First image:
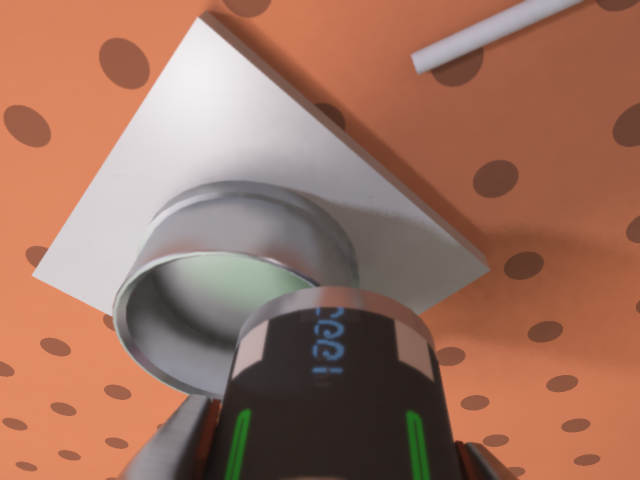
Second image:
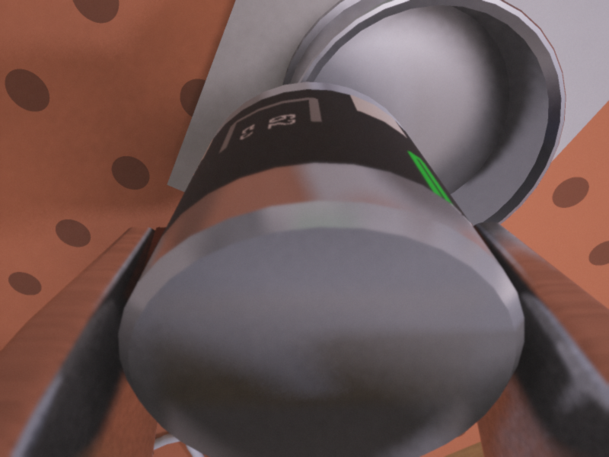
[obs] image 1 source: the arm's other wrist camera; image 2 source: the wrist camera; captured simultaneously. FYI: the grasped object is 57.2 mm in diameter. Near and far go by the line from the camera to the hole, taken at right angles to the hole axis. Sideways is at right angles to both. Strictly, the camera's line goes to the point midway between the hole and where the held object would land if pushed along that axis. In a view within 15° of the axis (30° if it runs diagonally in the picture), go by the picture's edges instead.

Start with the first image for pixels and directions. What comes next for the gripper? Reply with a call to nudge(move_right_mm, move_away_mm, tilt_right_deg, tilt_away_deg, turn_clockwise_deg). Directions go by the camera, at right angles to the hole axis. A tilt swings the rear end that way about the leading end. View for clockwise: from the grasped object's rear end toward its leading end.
nudge(-30.4, 6.6, 0, 0, 0)
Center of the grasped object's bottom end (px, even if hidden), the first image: (335, 351)
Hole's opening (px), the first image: (234, 342)
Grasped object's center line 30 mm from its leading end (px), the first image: (332, 453)
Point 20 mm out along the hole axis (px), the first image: (219, 402)
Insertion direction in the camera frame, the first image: [0.05, -0.62, 0.78]
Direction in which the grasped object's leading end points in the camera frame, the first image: [0.05, -0.62, 0.78]
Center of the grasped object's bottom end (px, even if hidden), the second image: (310, 190)
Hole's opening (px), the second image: (420, 150)
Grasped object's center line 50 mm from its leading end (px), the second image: (318, 331)
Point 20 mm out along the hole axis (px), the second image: (444, 184)
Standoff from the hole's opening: 3.5 mm
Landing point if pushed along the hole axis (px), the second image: (309, 184)
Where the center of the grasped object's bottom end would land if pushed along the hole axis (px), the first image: (335, 341)
